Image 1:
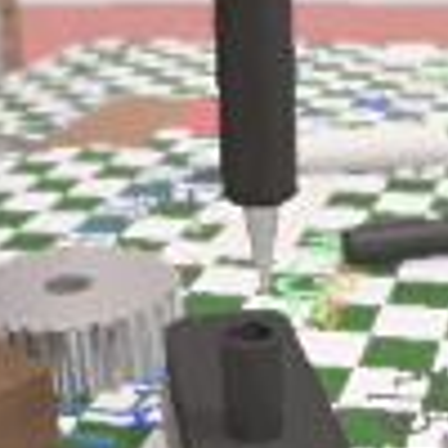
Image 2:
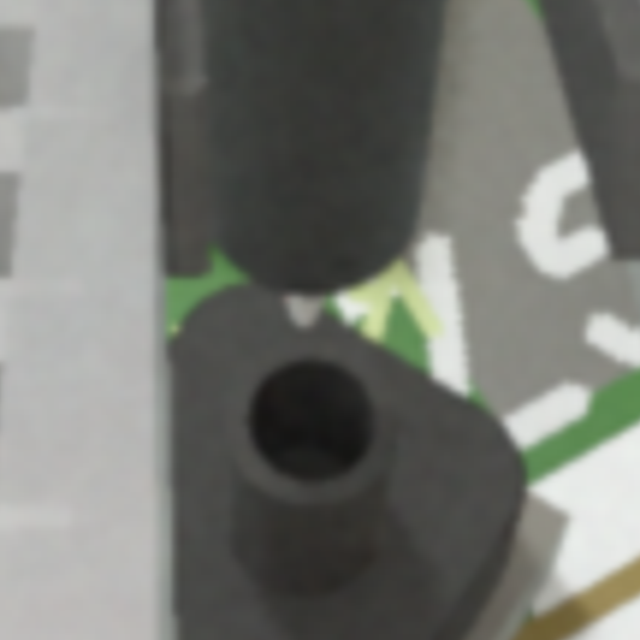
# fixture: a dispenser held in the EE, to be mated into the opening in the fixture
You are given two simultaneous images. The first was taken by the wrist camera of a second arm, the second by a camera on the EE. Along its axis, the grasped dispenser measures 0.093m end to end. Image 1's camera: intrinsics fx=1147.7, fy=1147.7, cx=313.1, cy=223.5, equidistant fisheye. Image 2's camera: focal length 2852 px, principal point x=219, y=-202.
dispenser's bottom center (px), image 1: x=264, y=291
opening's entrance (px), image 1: x=250, y=333
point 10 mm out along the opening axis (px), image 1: x=246, y=276
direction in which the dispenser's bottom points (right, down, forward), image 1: [0.03, 0.94, 0.34]
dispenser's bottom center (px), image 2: x=304, y=314
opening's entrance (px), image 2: x=311, y=420
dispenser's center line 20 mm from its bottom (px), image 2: x=312, y=165
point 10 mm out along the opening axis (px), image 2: x=316, y=357
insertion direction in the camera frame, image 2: [0.00, 0.54, 0.84]
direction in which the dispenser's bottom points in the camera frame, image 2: [0.01, 0.54, 0.84]
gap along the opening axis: 8.1 mm
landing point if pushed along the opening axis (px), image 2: x=301, y=366
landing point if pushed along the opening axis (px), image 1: x=267, y=337
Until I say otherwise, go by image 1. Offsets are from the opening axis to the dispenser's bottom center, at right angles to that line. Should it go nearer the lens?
No
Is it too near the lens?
Yes
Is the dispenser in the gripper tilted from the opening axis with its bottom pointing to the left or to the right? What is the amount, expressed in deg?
0°
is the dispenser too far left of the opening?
no
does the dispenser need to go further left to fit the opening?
yes
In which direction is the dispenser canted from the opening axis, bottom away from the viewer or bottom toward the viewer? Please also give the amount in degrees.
0°
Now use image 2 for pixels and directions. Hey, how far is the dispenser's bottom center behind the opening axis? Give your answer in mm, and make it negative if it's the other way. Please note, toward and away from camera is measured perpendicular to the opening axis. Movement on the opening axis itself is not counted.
3.3
